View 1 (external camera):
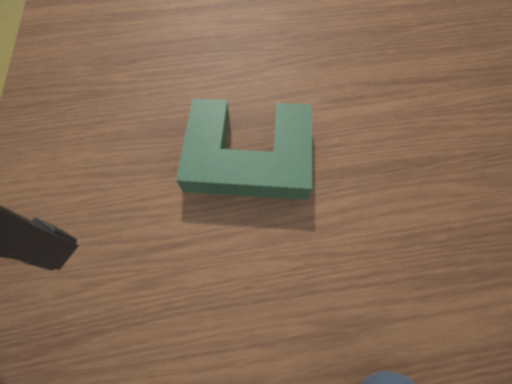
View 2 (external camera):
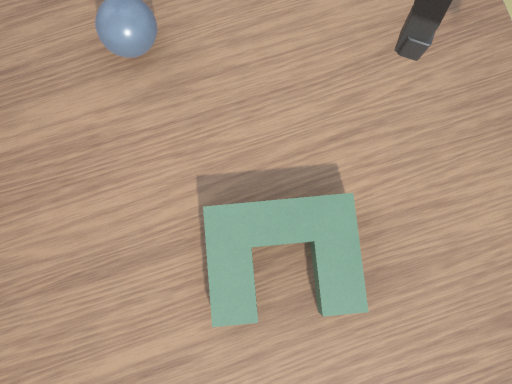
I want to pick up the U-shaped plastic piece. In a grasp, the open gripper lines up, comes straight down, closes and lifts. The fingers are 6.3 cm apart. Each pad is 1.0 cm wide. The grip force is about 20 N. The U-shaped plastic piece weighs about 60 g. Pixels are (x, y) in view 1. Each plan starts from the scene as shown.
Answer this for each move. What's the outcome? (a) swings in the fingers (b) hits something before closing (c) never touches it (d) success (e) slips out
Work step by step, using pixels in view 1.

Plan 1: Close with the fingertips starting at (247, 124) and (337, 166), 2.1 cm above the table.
Way in: clear.
Between the pads: nothing. They close 0.4 cm short of it.
Answer: c

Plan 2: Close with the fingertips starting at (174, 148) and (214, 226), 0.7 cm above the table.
Way in: clear.
The fingers overlap it by 1.0 cm from their tips.
They meet a corner or a slope.
That's too steep for friction to hold.
Answer: e
